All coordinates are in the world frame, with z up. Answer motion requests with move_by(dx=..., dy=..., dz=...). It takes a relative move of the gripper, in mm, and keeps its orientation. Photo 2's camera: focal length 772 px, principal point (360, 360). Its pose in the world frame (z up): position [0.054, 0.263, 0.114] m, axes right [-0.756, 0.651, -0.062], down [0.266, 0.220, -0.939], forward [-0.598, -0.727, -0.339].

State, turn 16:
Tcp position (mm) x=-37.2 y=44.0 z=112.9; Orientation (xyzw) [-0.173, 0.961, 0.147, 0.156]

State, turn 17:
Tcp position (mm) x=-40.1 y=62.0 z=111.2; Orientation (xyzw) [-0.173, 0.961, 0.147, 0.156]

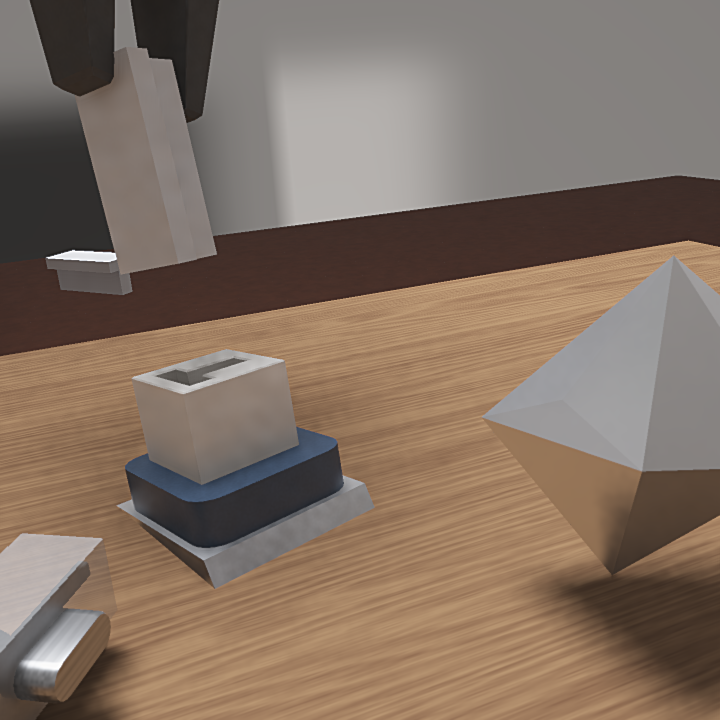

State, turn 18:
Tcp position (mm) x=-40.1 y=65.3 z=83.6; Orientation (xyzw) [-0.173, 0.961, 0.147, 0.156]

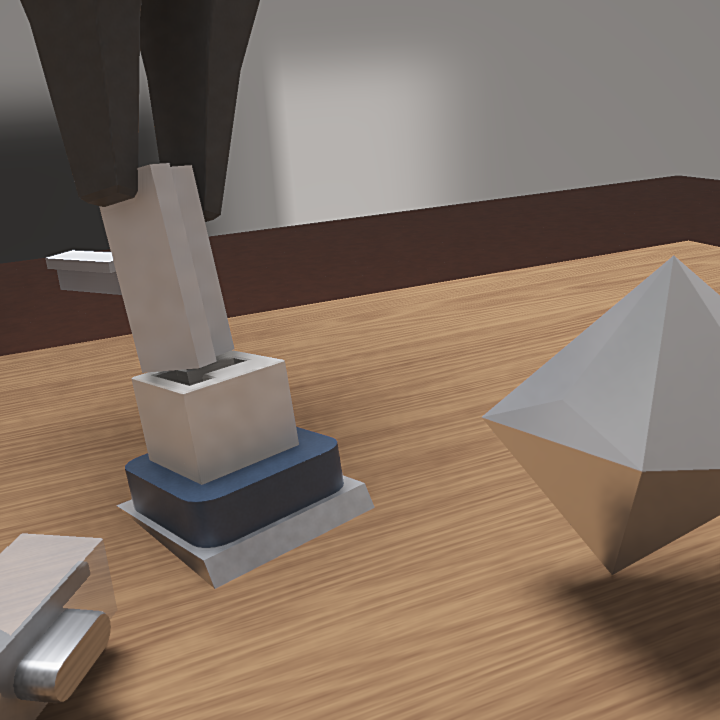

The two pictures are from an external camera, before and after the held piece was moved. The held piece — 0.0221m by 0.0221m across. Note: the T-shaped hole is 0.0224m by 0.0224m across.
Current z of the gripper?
83.6
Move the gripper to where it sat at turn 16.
move_by(dx=2.9, dy=-21.3, dz=29.3)
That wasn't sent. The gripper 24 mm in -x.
move_by(dx=-24.0, dy=0.0, dz=0.0)
